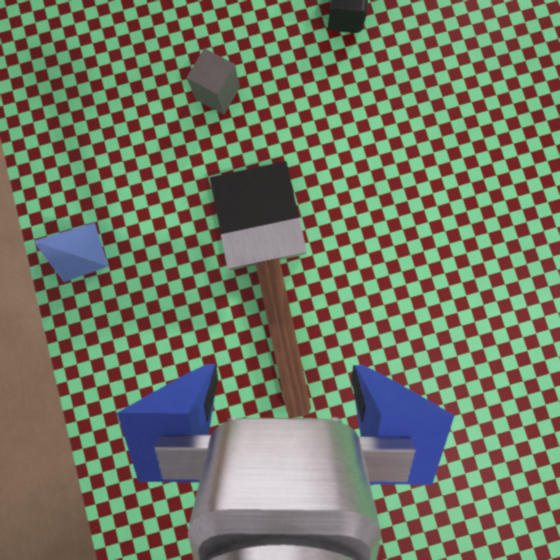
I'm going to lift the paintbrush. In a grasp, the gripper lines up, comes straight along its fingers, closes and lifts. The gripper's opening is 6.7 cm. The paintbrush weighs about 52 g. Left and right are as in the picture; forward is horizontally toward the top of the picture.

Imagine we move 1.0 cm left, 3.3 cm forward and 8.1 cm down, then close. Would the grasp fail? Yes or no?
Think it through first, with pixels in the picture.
Open fingertips: (227, 304) and (316, 304)
Their height above the table: 0.4 cm
Way in: clear.
The fingers overlap it by 1.2 cm from their tips.
Width at the pads: 2.1 cm
Once gripped, the pads press on it head-on.
Weight: about 52 g
Center of mass: (267, 258)
The pads can hold that.
Answer: No
